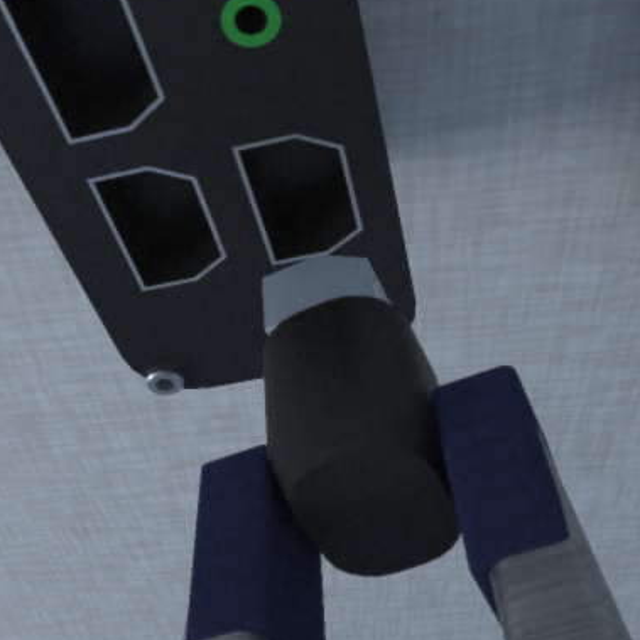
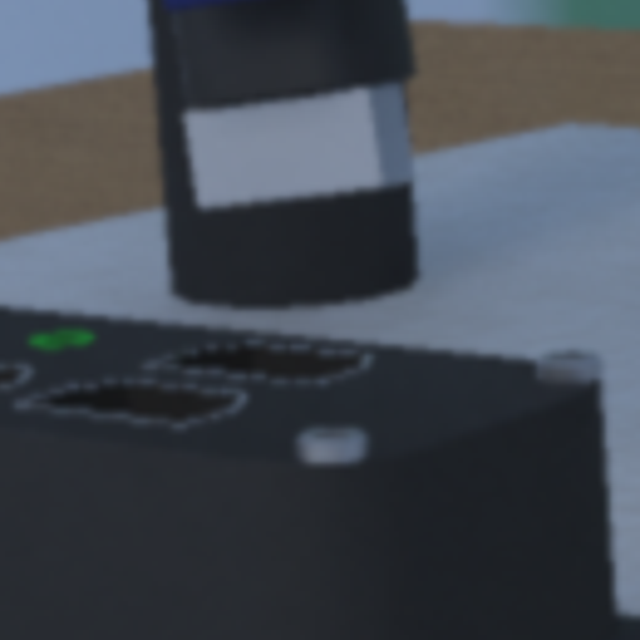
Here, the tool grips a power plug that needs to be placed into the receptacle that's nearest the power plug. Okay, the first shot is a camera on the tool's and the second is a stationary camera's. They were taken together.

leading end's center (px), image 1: (342,316)
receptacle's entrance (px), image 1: (302,199)
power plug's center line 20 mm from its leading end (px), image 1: (363,435)
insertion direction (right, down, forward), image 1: [-0.03, -0.65, 0.76]
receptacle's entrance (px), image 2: (269,361)
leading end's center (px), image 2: (317,192)
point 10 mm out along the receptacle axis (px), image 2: (262,267)
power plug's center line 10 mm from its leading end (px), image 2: (302,95)
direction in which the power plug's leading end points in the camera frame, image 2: [0.15, 0.99, -0.04]
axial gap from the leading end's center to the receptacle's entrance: 17.7 mm
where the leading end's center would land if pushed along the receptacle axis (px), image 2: (330,361)
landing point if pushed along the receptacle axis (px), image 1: (330,224)
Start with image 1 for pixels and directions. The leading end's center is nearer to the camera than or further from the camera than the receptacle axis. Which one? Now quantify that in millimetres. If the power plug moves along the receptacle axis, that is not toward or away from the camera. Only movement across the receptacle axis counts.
further, 5.3 mm
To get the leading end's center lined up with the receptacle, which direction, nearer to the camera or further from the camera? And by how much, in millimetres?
nearer, 5.3 mm
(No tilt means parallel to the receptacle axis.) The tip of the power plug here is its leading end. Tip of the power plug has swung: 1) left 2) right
1
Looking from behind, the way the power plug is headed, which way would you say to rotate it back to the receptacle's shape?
Clockwise.
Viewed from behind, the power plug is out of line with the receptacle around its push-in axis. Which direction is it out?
Counterclockwise
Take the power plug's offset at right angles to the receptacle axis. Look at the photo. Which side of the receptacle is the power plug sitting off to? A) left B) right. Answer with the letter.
B
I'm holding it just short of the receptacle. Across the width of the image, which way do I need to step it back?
To the left.
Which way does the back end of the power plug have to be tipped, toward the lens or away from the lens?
Away from the lens
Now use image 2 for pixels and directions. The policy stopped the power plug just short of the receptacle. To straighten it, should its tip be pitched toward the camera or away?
Its tip should be pitched away from the camera.
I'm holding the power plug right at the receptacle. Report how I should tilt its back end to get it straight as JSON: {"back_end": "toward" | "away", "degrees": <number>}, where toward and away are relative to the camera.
{"back_end": "toward", "degrees": 7}
